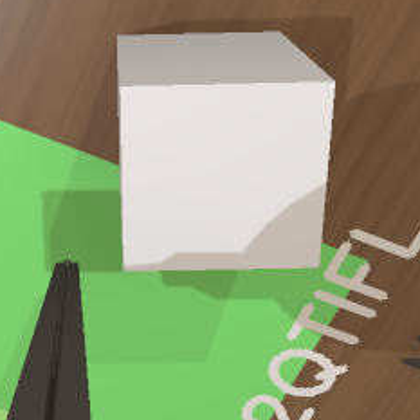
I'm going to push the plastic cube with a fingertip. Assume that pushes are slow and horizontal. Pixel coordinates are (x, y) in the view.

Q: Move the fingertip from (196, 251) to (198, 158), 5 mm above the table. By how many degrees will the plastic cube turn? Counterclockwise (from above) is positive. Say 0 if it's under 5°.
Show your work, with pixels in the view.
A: In the view, it goes mostly up.
The center of mass is at (208, 140). Projected to the push's height, it's at (199, 117).
The push's line passes through the center of mass.
Pushing up, through the center of mass, slides it with almost no turn.
Answer: 0
